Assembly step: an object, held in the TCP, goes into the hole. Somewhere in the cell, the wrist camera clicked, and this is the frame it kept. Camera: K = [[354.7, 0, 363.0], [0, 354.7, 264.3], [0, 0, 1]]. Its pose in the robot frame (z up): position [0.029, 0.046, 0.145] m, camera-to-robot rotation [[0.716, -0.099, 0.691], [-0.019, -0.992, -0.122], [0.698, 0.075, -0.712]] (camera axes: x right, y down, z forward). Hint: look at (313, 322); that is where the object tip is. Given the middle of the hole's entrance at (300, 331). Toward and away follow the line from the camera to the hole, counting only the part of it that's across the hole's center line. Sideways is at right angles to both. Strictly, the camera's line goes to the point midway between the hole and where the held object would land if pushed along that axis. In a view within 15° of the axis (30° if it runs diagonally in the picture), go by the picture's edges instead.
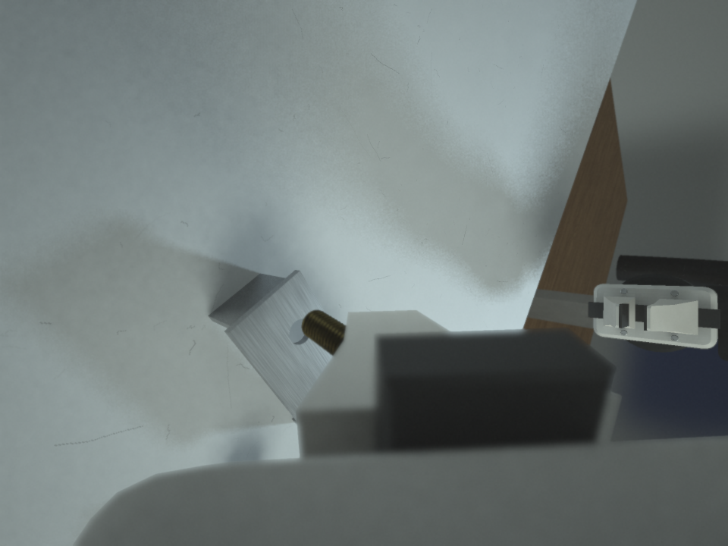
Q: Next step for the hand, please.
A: Swing the object's rear end 10.3° up in the image, pivoting on its tip. Move the object 0.005 m down in the image and 0.012 m away from the camera. Then push it straight in.
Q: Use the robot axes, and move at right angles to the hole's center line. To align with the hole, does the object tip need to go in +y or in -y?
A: -y
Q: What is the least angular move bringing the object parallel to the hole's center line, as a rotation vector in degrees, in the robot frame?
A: [-9, 5, 0]
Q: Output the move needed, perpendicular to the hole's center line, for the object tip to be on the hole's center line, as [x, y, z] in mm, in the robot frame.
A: [8.1, -9.5, 0.0]
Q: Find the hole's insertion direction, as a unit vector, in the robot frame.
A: [0.00, 0.00, -1.00]
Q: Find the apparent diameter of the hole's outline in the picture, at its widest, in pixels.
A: 27 px
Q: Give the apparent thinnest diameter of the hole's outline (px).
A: 21 px
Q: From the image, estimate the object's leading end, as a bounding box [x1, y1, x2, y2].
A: [301, 309, 325, 336]
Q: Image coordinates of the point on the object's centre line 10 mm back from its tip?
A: (330, 334)
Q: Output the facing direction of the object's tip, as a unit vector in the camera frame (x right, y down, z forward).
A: [-0.63, -0.24, 0.74]
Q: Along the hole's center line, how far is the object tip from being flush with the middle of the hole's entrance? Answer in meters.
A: 0.020 m
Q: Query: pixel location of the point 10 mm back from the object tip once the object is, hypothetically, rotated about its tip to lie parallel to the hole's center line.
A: (332, 328)
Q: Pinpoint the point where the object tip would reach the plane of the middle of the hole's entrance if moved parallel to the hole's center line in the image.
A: (281, 312)
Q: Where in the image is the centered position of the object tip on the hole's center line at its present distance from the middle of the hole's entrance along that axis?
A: (332, 343)
